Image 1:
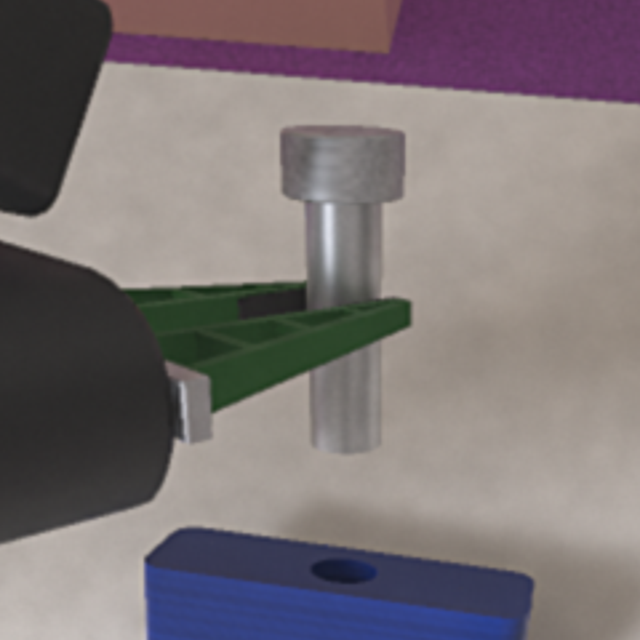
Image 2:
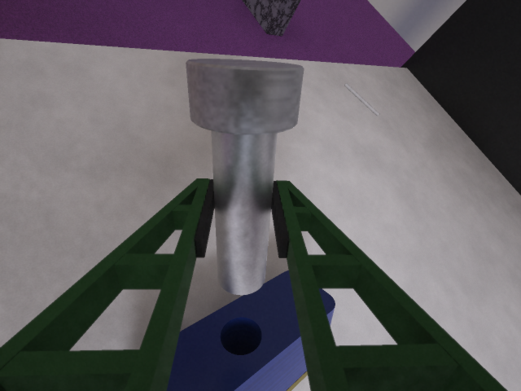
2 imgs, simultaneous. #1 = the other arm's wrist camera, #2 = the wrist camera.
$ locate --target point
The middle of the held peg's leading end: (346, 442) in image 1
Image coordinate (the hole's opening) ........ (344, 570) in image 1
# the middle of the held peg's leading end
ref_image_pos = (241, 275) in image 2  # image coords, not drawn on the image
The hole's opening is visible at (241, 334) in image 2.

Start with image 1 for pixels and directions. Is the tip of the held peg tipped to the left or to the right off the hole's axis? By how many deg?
4 degrees right
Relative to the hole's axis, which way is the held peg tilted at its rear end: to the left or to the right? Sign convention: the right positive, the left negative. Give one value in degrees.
-4
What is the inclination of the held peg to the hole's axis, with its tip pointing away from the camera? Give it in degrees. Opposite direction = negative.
3
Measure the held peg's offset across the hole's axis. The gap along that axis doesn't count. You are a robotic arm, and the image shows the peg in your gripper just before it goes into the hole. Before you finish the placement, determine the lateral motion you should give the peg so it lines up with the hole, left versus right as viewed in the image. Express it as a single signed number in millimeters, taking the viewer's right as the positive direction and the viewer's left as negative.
+1 mm
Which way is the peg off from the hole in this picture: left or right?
left
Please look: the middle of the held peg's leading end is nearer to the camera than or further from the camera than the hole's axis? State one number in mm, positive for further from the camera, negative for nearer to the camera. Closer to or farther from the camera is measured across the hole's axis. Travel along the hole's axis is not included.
-1
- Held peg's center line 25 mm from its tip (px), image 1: (345, 346)
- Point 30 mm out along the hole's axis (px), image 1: (349, 465)
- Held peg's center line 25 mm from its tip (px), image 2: (242, 223)
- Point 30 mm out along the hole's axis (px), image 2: (242, 284)
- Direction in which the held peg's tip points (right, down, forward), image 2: [-0.05, 0.87, 0.50]
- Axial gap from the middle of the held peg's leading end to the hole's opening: 36 mm
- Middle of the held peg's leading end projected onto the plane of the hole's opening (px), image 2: (240, 337)
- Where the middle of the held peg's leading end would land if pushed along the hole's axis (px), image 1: (339, 571)
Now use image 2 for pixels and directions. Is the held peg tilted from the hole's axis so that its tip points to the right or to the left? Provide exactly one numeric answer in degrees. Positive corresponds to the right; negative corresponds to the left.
0
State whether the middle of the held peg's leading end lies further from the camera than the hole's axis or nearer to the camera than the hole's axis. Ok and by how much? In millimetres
1 mm nearer
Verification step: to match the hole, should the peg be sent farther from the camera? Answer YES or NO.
YES
